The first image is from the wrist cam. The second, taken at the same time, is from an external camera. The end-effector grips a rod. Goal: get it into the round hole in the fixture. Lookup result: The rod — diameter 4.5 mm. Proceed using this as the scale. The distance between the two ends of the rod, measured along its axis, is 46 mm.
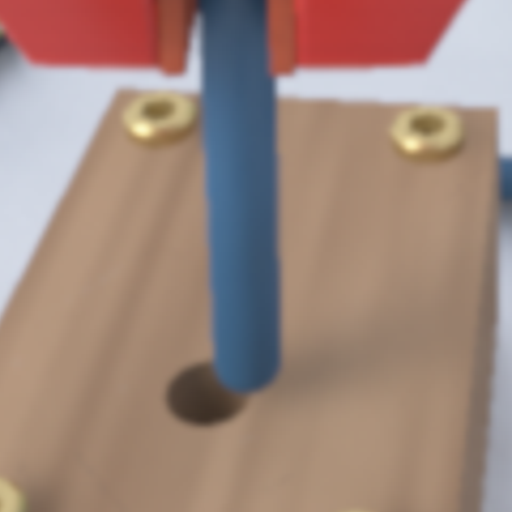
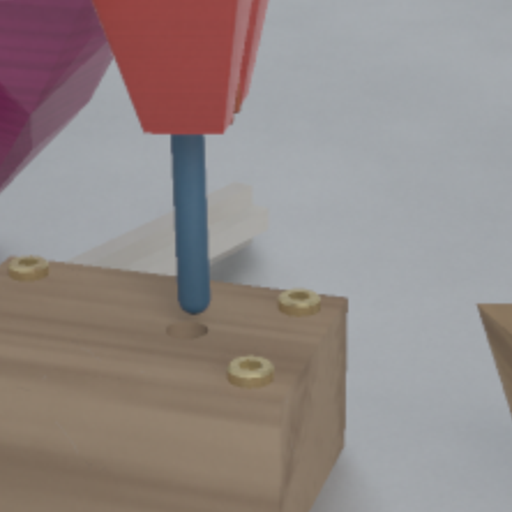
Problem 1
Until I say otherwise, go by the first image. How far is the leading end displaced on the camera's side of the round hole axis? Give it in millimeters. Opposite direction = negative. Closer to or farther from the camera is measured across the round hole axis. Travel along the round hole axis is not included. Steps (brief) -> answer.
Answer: The first image: leading end at (248, 383), round hole at (208, 392)
The second image: leading end at (194, 313), round hole at (186, 330)
Let g be the gap along the axis, d the offset away from the first image's camera, and s the offset to the right in the first image
s ≈ 2.7 mm
In the first image it looks 0.2 mm out along the axis: 0.71 g + 0.7 d - 0.01 s = 0.2
In the second image it looks 1.1 mm across the axis (right is positive): -1.0 d + 0.05 s = 1.1
Solving: g = 1.3 mm, d = -1.0 mm
=> 1.0

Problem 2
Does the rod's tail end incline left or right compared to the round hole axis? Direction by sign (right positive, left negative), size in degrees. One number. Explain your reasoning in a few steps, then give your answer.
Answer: Leading end at (248, 383)
20 mm back along its center line: (240, 124)
If it were straight, that would be at (224, 131)
The difference has a component of 16.4 px right
At about 16.87 px/mm, that's 16.4 / 16.87 = 1.0 mm
Its tail end leans asin(1.0 / 20) = 3° that way, so its leading end points left
=> 3

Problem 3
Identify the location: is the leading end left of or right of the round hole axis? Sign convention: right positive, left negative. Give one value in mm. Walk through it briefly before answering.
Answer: Leading end at (248, 383), round hole at (208, 392)
Gap along the axis ≈ 1.3 mm
Pushed straight in, it lands at (250, 398)
Its miss has a component of 40.6 px right
Scale that way ≈ 15.31 px/mm
Offset = 40.6 / 15.31 = 2.7 mm
=> 2.7

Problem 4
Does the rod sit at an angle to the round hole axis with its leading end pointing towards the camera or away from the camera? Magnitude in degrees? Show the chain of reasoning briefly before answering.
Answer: If it were straight, the rod would be seen about 45° from end-on
It's seen about 47° from end-on
Its tail end leans 47 - 45 = 2° away from the camera, so its leading end points towards the camera
=> 2 deg towards

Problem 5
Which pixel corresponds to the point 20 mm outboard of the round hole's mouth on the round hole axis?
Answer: (181, 144)

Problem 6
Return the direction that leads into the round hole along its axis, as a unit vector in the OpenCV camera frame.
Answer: [0.04, 0.90, 0.43]

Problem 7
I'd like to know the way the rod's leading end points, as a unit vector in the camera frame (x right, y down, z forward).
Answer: [0.00, 0.91, 0.40]

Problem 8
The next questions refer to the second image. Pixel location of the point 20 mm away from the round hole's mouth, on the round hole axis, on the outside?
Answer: (184, 190)

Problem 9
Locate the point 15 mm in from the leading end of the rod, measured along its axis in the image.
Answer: (190, 207)

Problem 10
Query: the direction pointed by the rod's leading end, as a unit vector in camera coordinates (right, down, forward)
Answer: [0.04, 0.95, 0.30]

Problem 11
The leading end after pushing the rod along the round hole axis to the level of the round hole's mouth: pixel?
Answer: (195, 322)

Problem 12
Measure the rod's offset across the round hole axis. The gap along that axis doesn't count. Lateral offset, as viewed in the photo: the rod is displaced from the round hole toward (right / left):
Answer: Right

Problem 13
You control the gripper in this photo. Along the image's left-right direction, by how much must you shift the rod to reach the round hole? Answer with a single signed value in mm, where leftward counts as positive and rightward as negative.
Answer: +1.1 mm
